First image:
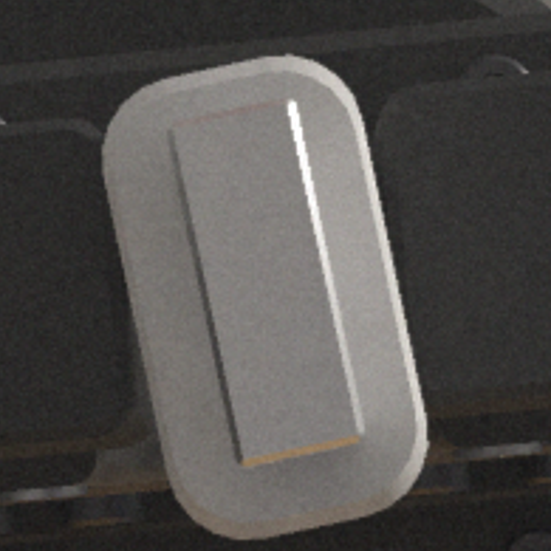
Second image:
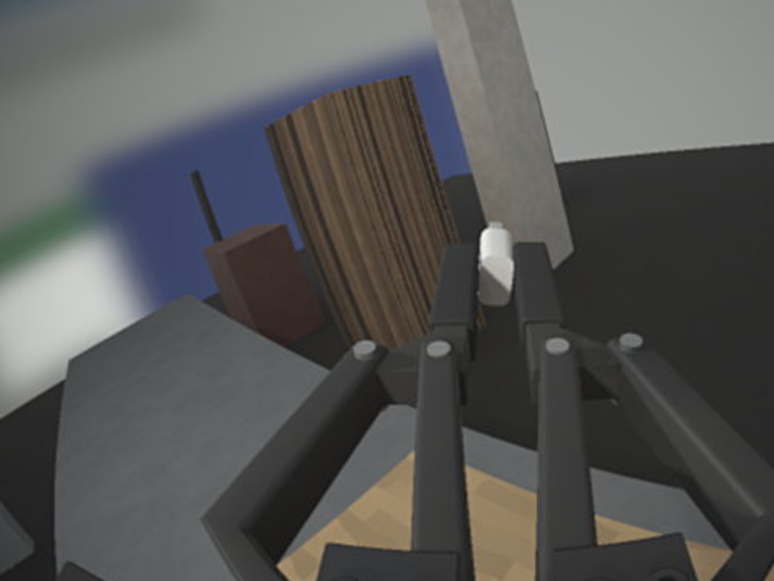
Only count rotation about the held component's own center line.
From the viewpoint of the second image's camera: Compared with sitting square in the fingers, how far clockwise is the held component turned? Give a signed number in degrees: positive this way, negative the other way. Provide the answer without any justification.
+6.8
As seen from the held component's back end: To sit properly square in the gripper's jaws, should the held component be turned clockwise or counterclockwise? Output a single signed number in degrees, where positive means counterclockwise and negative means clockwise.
+6.8
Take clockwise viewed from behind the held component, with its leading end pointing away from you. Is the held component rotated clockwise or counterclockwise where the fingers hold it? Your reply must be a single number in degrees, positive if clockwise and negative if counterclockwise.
+6.8
